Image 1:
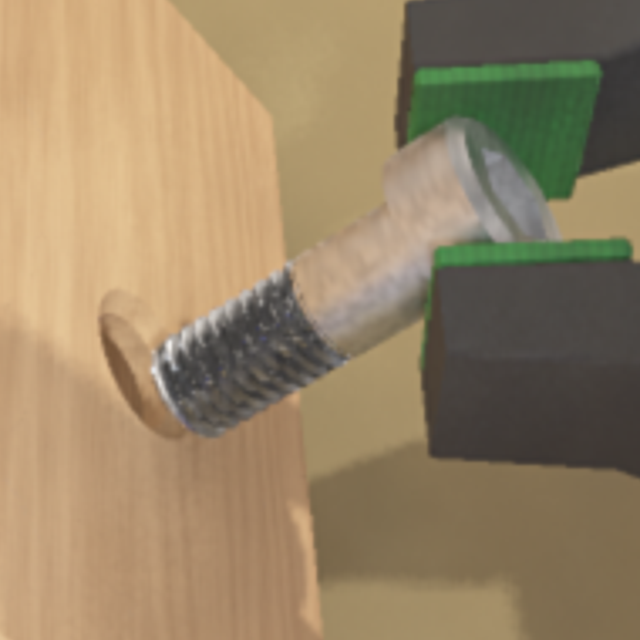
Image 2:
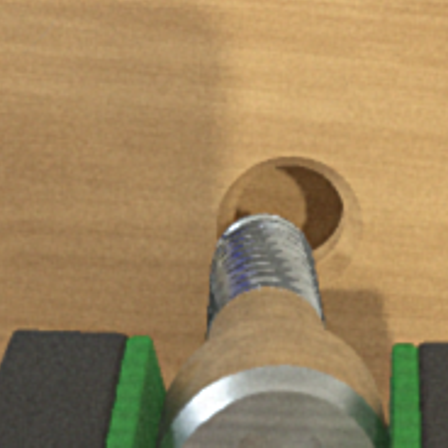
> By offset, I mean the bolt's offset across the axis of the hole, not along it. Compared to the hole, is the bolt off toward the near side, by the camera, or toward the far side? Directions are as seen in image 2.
Toward the far side, 3.1 mm.
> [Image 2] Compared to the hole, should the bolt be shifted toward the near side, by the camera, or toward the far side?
Toward the near side, 3.1 mm.
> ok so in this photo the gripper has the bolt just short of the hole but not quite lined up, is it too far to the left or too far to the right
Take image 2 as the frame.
too far to the left
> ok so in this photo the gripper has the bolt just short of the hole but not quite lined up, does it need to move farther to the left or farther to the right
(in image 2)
farther to the right
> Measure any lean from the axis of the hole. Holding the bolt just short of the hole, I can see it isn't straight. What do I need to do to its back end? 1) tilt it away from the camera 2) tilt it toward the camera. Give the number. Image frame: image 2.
1
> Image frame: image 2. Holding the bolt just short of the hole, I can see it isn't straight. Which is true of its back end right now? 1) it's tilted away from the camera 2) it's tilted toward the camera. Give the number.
2
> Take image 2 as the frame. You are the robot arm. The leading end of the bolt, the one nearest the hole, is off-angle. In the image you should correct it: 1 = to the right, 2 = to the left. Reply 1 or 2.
1
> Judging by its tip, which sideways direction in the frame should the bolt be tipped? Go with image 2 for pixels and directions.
Right
